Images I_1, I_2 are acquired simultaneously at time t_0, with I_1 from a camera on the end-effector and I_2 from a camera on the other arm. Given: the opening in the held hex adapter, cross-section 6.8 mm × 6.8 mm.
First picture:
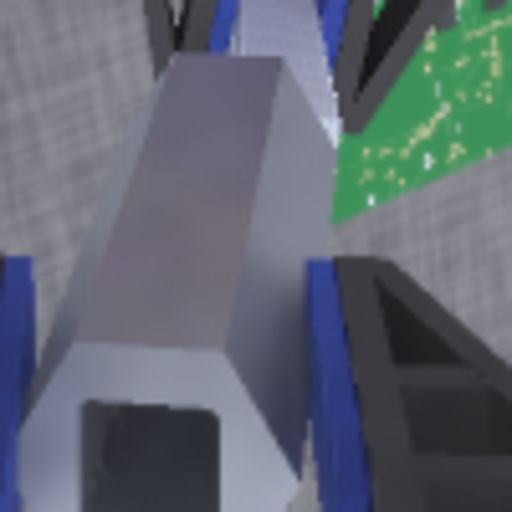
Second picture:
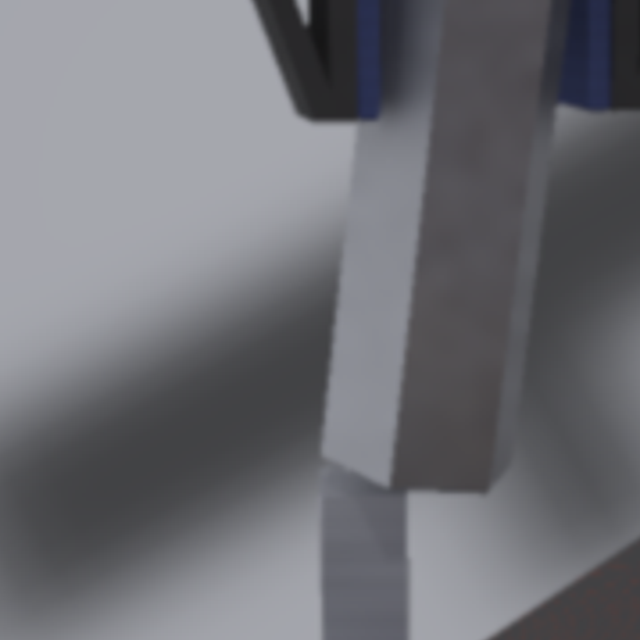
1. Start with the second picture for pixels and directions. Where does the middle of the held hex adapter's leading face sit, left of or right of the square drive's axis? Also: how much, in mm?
right, 4.0 mm
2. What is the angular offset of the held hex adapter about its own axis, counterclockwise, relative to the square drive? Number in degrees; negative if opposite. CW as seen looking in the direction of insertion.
12
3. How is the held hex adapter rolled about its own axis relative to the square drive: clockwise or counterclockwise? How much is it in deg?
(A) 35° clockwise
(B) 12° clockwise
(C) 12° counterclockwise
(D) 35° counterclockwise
C
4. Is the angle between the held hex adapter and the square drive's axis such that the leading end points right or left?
left
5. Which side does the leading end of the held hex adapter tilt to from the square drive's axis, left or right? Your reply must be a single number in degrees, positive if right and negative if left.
-7
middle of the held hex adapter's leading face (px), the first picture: (229, 145)
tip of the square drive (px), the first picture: (285, 157)
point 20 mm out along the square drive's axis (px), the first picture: (304, 300)
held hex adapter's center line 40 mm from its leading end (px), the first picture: (153, 456)
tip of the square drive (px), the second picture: (362, 481)
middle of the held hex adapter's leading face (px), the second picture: (417, 463)
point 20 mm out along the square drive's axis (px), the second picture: (357, 211)
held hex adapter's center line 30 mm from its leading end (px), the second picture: (465, 51)
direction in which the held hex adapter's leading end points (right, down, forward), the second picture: [-0.10, 0.98, 0.15]
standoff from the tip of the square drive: 1.5 mm
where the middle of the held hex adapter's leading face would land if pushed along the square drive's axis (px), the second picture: (417, 483)
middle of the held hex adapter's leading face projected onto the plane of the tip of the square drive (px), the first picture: (228, 135)
